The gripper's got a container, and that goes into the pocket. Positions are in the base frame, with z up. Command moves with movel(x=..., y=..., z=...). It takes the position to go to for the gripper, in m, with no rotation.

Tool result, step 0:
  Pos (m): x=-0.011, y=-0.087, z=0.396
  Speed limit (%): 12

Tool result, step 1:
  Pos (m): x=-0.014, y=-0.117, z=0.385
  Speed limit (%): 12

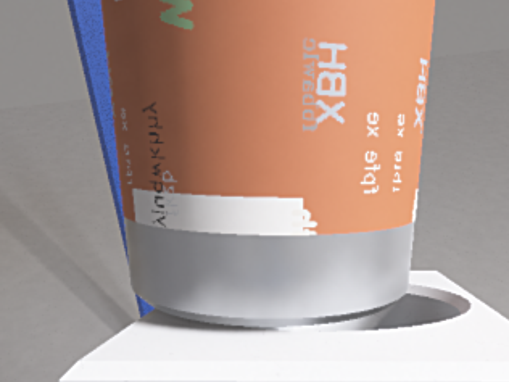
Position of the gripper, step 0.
x=-0.011, y=-0.087, z=0.396

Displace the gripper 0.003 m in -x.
movel(x=-0.017, y=-0.117, z=0.385)
